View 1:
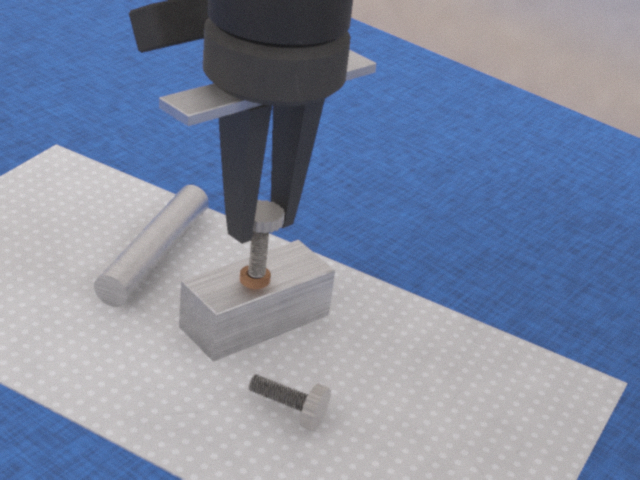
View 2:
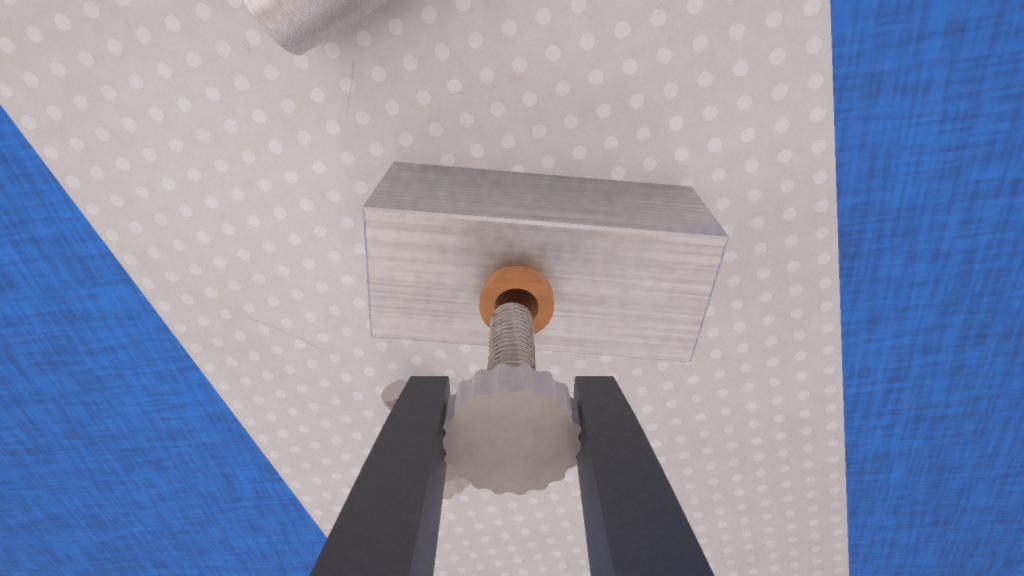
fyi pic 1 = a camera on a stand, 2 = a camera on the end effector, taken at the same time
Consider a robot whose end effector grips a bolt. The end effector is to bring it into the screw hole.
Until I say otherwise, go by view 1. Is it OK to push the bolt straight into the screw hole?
Not yet. Tilt the bolt's back end 3 degrees toward the viewer, pivoting on its leading end. Shift the bolt 0.7 mm to the left and 2.3 mm away from the viewer. Then guide it straight in.
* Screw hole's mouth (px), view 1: [255, 273]
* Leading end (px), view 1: [256, 273]
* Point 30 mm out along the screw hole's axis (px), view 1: [259, 229]
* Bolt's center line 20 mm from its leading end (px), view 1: [259, 242]
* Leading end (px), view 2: [511, 320]
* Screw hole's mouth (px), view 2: [516, 307]
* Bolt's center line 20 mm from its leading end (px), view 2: [511, 372]
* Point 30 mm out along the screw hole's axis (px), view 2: [513, 393]
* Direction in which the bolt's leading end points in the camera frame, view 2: [0.00, -0.47, 0.88]
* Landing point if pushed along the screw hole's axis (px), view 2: [512, 315]
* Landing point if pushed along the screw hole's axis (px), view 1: [256, 276]
